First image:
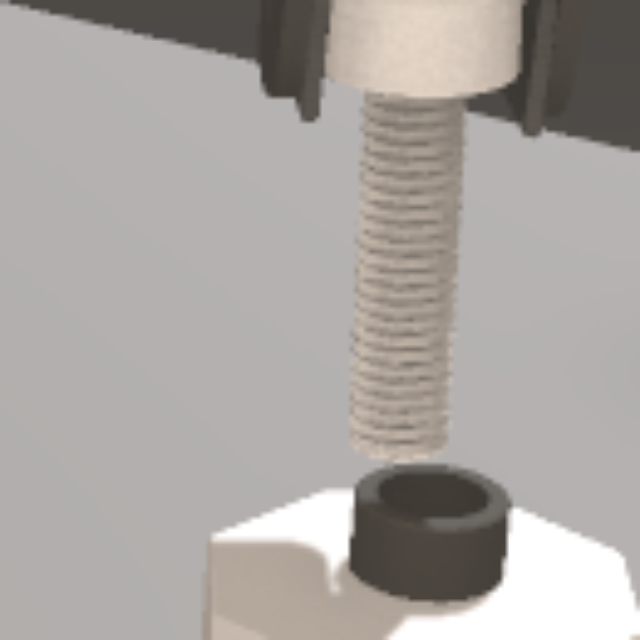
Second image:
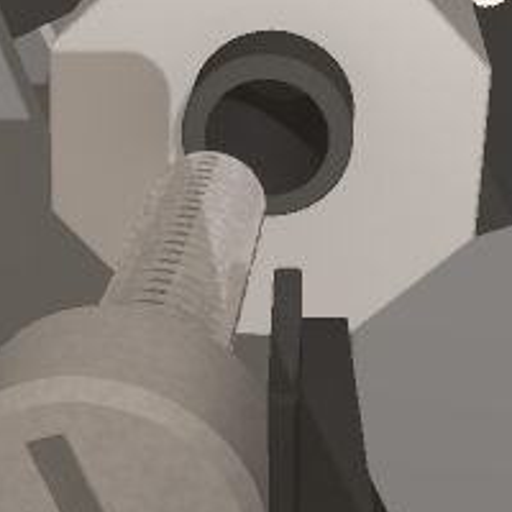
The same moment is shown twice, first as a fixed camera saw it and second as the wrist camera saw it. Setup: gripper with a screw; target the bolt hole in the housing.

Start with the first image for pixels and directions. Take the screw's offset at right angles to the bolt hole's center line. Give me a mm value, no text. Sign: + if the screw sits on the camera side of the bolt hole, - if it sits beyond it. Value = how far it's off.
5
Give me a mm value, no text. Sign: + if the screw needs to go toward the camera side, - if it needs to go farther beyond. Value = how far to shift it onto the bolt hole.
-5
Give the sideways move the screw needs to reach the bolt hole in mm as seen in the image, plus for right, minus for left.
+5 mm
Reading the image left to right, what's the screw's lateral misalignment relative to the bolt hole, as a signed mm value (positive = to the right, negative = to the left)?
-5 mm
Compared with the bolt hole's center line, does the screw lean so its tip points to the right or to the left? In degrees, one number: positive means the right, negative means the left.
2
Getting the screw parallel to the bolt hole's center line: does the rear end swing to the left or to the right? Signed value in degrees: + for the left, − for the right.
-2
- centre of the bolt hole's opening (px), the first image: [433, 494]
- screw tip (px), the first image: [398, 442]
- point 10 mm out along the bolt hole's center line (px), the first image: [440, 417]
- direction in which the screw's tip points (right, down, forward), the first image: [-0.06, 0.93, 0.37]
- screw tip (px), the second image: [210, 202]
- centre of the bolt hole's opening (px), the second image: [266, 138]
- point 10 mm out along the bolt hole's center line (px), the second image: [260, 173]
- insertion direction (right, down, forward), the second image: [0.04, -0.27, 0.96]
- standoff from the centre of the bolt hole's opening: 8 mm
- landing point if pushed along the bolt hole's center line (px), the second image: [218, 172]
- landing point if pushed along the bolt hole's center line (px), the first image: [392, 508]
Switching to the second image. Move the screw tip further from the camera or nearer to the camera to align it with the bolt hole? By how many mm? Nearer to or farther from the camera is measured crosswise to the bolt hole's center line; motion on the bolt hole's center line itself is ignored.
5 mm nearer
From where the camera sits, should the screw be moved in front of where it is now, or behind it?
in front
